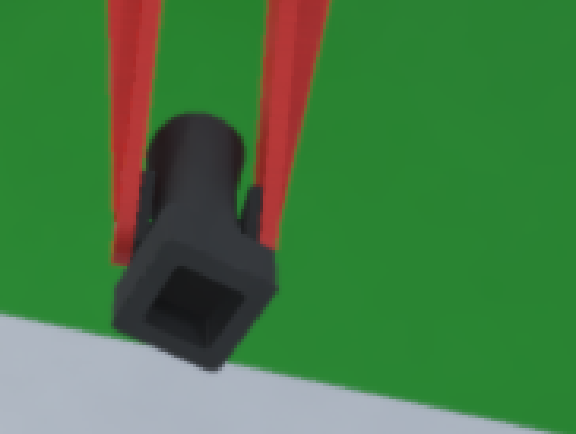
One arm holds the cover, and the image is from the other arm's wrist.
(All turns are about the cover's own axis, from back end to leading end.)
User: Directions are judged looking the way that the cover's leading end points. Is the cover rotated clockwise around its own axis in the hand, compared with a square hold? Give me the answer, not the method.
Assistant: no
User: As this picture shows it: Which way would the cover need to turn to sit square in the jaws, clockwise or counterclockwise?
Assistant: counterclockwise
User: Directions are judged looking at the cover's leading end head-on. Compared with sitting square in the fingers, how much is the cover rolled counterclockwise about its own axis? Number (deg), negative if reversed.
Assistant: -20
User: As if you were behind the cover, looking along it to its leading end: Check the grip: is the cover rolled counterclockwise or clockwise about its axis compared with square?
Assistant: counterclockwise
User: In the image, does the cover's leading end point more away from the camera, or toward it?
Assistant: toward
